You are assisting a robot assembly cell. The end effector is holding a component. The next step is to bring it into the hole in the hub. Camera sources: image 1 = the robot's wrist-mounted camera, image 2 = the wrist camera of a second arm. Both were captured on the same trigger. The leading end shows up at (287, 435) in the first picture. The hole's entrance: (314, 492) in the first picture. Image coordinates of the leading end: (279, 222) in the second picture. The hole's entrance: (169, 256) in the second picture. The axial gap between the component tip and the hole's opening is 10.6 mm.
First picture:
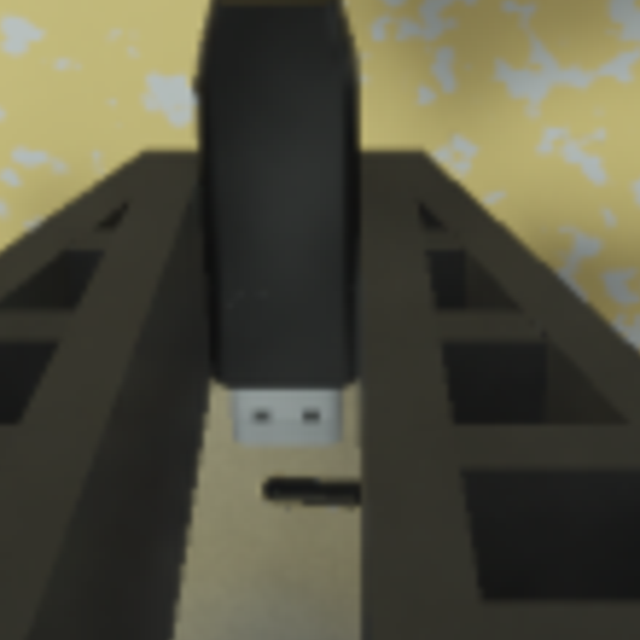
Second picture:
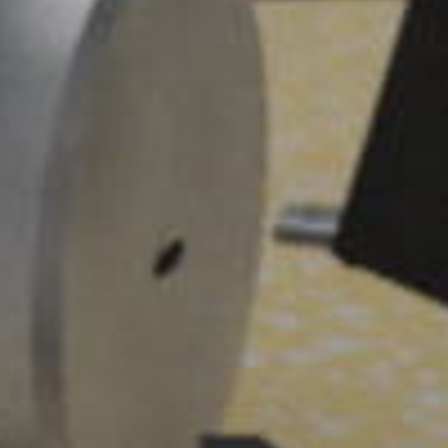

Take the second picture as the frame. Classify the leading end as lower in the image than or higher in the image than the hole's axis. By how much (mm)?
Higher, 5 mm

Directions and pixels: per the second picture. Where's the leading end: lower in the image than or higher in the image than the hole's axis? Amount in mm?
Higher, 5 mm

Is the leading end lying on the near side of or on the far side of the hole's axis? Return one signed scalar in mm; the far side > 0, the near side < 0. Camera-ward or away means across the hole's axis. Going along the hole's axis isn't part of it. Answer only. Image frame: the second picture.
1

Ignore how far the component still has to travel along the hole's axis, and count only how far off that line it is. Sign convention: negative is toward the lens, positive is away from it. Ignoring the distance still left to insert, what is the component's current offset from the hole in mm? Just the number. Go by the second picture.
1
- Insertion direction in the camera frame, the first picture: [-0.08, 0.81, 0.58]
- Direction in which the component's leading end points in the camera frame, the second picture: [-0.96, -0.12, 0.24]
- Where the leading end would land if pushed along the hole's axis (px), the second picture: (178, 211)
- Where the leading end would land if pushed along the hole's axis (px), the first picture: (279, 530)
